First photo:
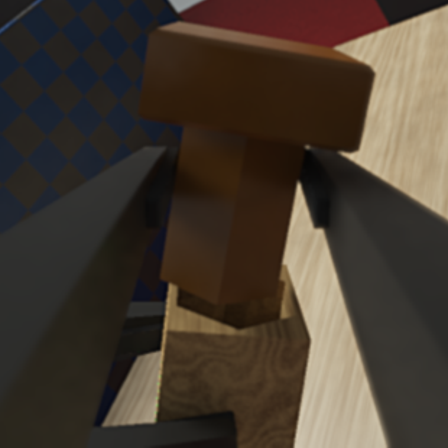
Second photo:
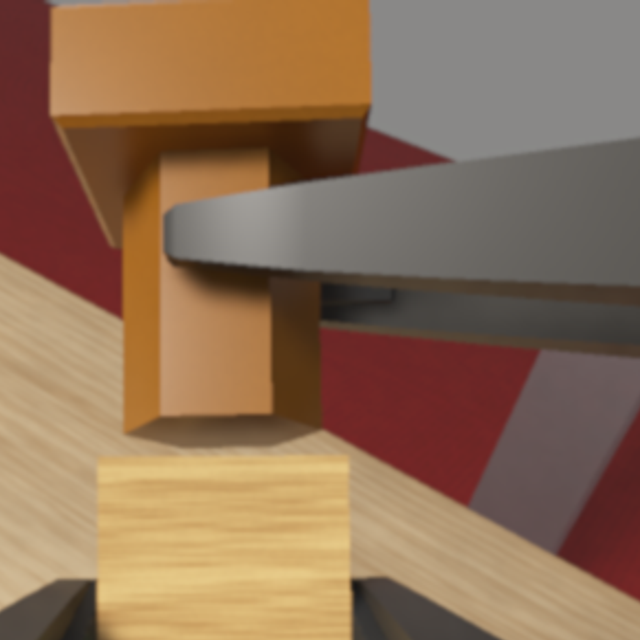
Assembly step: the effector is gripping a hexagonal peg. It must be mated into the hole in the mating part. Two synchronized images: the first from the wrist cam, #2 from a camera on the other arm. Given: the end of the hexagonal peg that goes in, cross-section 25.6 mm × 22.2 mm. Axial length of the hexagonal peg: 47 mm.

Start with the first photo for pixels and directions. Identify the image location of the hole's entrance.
[234, 292]
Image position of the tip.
[219, 272]
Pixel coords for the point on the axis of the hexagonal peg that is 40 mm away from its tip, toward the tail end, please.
[254, 75]
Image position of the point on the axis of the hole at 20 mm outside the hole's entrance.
[247, 198]
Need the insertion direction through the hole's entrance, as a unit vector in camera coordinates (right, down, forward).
[-0.13, 0.98, 0.17]
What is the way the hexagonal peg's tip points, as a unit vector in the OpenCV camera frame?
[-0.17, 0.97, 0.16]
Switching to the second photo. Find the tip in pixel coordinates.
[221, 432]
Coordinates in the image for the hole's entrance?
[222, 468]
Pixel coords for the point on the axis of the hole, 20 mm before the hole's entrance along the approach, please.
[221, 318]
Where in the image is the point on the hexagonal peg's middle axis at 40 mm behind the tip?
[219, 134]
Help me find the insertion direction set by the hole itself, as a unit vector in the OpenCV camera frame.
[0.01, 1.00, -0.04]
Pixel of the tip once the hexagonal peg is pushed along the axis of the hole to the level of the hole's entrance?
[222, 465]
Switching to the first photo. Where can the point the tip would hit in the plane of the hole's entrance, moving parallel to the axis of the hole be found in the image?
[216, 291]
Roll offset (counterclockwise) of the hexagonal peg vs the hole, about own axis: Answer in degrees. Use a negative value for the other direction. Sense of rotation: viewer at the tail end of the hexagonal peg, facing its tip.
-4.0
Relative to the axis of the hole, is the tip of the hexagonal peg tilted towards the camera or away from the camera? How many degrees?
towards, 0.3 degrees
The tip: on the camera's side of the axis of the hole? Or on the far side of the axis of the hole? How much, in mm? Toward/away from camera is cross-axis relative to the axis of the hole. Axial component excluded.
camera's side, 0.4 mm
